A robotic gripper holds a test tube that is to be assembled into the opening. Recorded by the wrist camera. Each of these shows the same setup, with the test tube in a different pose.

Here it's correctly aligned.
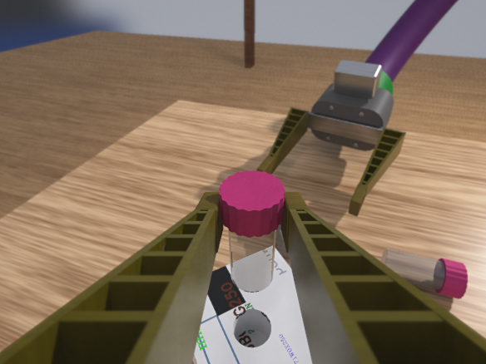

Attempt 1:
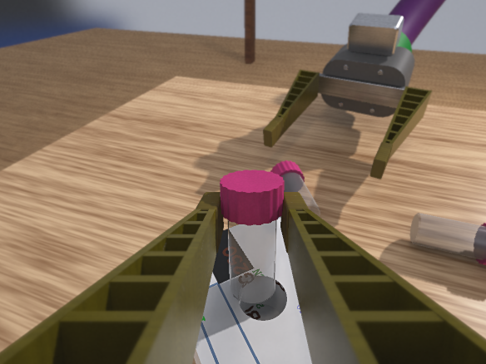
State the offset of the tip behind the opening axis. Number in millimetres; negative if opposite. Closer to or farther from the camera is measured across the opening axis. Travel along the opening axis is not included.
2.5
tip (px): [252, 288]
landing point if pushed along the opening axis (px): [252, 291]
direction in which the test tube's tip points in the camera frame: [0.01, 0.95, 0.31]

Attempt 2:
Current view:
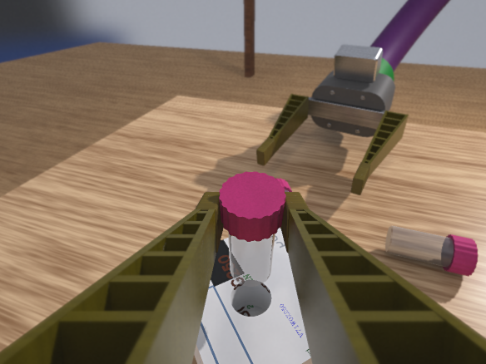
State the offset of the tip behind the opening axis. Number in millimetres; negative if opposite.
0.1
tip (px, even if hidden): [250, 268]
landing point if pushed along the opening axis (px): [250, 297]
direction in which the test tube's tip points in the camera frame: [-0.01, 0.77, 0.64]

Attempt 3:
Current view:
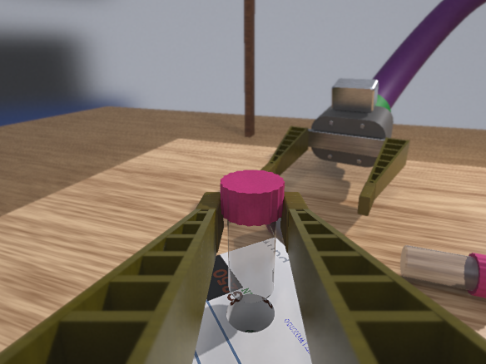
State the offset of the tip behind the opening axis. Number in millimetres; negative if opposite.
3.9
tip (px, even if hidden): [251, 287]
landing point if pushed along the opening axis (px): [251, 305]
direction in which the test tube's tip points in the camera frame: [-0.01, 0.95, 0.32]

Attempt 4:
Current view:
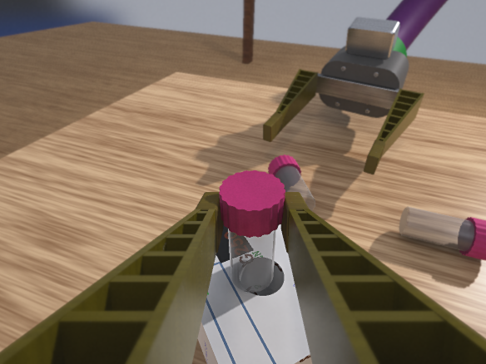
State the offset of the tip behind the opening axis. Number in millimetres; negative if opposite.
-0.4
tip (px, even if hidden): [252, 274]
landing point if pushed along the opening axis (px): [252, 275]
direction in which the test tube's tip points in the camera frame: [0.00, 0.84, 0.55]

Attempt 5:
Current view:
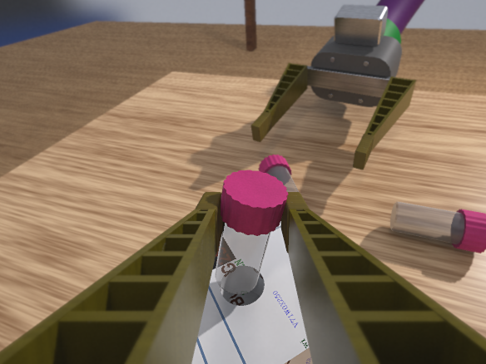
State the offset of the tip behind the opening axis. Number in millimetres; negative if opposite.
-1.0
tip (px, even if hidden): [236, 276]
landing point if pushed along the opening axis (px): [237, 286]
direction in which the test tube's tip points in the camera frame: [-0.17, 0.85, 0.49]

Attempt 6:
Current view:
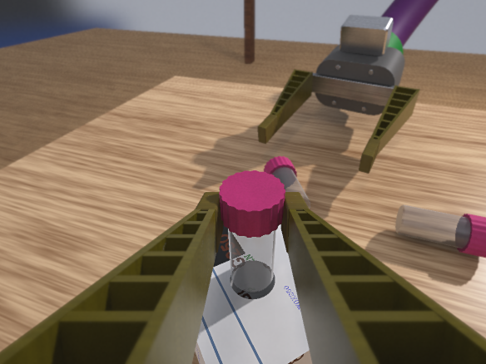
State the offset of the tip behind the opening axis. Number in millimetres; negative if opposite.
0.5
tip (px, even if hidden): [252, 274]
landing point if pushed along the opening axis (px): [252, 277]
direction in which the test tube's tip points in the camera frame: [0.00, 0.83, 0.55]

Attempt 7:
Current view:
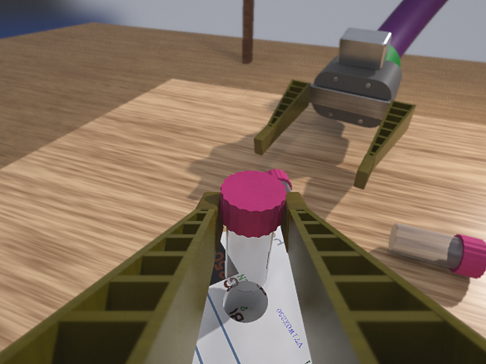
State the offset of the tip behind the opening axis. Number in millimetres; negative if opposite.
6.9
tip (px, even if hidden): [246, 274]
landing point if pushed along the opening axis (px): [245, 288]
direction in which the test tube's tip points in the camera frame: [-0.07, 0.83, 0.55]
